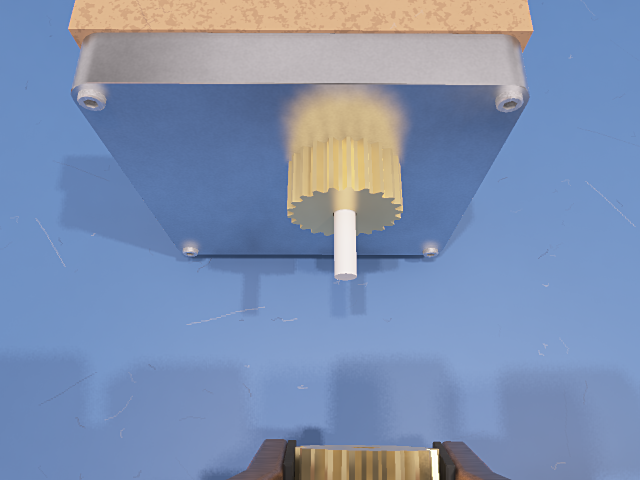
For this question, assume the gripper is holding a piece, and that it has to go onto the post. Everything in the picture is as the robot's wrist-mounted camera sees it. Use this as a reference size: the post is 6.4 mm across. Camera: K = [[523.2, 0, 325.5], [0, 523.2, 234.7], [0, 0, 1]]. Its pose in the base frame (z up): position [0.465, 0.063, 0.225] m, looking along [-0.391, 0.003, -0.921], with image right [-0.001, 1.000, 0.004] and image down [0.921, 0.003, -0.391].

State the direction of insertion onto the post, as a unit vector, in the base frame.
[-1.00, 0.00, 0.00]
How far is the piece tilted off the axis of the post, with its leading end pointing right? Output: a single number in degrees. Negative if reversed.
0.8
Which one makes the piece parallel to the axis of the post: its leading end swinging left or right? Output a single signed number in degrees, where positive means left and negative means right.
0.8
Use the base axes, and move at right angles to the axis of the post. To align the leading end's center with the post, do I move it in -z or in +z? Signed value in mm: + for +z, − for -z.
-5
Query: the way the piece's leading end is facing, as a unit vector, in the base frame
[-1.00, 0.01, 0.05]
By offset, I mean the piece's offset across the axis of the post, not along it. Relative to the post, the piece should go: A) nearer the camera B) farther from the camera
B
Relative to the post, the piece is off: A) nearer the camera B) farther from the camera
A
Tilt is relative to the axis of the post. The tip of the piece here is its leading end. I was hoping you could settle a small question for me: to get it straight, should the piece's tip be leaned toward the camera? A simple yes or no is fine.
No
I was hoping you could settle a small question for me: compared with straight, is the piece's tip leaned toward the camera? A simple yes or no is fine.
Yes
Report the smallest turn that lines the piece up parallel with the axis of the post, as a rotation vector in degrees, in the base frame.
[0, -3, 1]
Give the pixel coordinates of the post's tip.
(345, 276)
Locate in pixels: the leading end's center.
(366, 447)
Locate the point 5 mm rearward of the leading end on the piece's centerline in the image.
(366, 470)
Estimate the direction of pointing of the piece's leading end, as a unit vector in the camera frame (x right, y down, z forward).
[0.01, -0.94, 0.34]
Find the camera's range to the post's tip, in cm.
14.8 cm
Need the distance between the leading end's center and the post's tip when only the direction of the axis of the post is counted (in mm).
45 mm
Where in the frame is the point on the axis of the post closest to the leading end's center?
(347, 447)
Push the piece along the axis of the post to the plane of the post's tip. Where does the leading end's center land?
(361, 271)
